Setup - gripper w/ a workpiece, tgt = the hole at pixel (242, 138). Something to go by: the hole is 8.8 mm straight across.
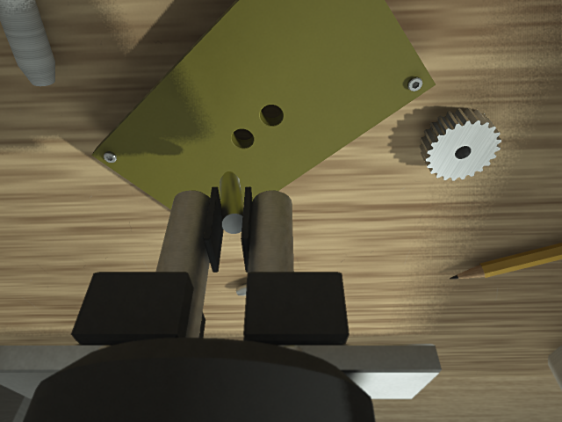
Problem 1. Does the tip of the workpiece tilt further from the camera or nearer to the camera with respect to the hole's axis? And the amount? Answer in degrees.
13° further

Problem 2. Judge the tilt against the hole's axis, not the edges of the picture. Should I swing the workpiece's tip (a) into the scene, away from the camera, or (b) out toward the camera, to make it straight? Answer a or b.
b

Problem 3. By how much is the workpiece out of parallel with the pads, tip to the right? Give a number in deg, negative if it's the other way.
-9

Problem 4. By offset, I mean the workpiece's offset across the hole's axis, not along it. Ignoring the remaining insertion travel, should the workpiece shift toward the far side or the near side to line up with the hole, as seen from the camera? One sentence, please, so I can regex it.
It should shift toward the near side.

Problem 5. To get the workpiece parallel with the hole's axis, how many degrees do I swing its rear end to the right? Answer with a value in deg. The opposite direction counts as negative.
-7

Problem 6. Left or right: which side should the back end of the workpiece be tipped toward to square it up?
Left
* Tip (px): [229, 177]
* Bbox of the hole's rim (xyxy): [231, 129, 253, 148]
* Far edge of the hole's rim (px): [241, 148]
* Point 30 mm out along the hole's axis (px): [235, 187]
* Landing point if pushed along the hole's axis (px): [233, 153]
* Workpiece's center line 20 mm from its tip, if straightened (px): [223, 213]
